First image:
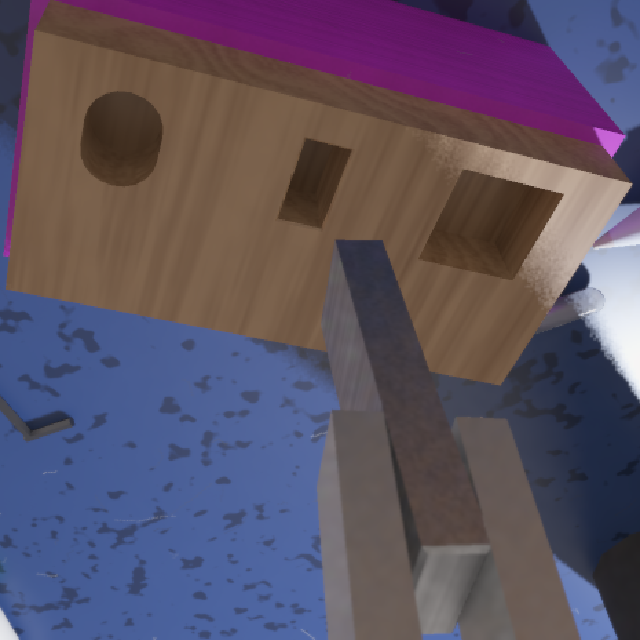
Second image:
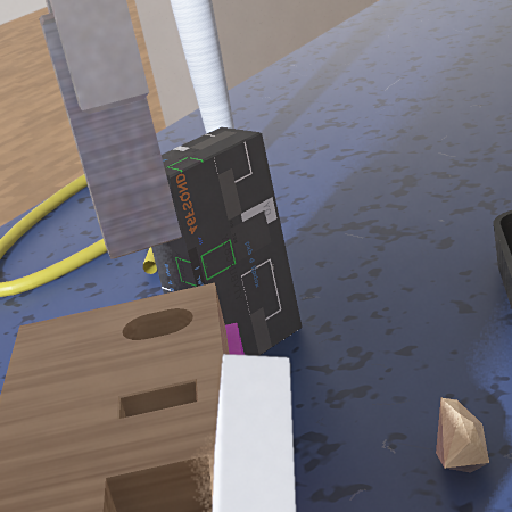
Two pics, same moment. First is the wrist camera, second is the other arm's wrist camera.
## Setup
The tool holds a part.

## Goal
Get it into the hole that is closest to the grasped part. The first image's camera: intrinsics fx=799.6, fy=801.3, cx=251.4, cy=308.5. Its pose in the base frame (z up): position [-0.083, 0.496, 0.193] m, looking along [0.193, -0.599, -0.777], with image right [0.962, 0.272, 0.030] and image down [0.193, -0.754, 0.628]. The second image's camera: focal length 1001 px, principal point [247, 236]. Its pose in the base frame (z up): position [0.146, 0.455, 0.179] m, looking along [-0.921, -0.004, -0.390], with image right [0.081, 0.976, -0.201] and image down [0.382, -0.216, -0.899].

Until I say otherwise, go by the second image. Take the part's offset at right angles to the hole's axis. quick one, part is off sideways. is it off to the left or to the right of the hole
to the right

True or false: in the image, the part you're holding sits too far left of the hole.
False

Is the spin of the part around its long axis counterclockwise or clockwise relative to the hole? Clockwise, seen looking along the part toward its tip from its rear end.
Counterclockwise

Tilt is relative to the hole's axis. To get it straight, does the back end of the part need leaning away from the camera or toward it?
Away from the camera

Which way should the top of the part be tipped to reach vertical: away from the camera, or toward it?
away

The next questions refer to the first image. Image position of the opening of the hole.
[313, 186]

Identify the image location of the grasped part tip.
[349, 281]

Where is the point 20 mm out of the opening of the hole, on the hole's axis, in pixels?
[324, 247]

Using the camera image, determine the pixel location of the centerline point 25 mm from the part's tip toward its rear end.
[385, 407]

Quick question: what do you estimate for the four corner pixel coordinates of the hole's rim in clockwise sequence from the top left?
[305, 139], [352, 150], [321, 229], [277, 219]

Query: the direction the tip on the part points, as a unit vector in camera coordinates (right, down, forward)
[-0.08, -0.64, 0.77]

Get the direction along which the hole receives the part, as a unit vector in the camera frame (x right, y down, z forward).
[-0.03, -0.63, 0.78]

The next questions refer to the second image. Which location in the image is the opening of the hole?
[157, 398]

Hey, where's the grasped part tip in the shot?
[143, 243]

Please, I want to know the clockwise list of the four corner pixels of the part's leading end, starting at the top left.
[109, 248], [173, 228], [179, 238], [113, 259]

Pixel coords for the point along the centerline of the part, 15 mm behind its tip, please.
[126, 178]

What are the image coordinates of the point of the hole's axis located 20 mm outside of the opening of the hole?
[135, 321]

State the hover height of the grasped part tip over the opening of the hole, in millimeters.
37.1

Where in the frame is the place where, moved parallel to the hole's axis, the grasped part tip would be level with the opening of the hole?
[184, 392]

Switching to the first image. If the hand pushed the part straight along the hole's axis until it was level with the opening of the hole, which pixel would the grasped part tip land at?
[324, 157]

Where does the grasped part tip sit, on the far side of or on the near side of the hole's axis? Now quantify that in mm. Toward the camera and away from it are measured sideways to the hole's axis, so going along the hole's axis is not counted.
5.4 mm to the near side
